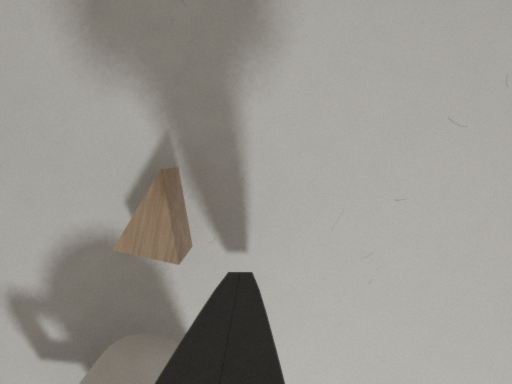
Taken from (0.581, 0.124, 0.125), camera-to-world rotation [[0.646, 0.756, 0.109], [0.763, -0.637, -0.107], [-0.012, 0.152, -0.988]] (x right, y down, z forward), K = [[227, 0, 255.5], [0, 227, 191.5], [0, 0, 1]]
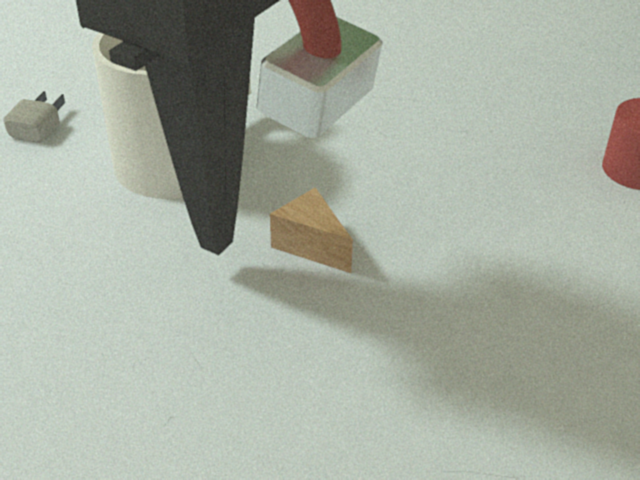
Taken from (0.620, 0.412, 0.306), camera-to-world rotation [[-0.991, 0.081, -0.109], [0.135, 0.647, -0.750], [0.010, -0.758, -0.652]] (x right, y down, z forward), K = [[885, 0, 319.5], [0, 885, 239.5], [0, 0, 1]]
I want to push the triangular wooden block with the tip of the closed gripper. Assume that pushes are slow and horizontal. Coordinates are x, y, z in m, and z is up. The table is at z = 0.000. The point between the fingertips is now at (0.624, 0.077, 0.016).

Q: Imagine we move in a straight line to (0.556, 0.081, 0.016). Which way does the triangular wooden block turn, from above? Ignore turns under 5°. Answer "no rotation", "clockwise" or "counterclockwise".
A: counterclockwise

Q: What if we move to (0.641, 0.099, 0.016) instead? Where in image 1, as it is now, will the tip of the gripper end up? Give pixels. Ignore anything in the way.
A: (295, 277)

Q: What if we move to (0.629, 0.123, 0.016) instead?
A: (319, 231)
